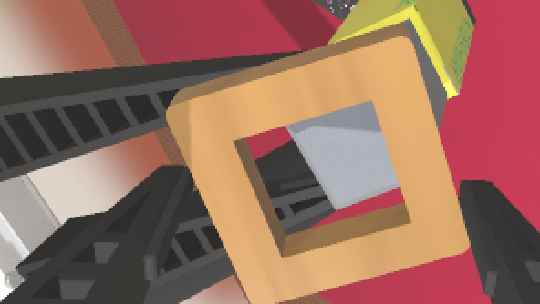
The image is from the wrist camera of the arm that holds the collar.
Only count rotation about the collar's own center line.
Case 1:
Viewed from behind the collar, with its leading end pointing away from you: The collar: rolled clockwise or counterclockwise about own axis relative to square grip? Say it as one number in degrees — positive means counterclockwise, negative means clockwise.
21
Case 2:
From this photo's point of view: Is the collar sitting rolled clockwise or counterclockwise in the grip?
counterclockwise
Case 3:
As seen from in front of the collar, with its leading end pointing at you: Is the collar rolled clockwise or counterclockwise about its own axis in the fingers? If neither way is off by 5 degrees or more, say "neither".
clockwise
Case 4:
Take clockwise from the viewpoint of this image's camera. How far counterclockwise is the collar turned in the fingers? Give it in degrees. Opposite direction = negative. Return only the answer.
21
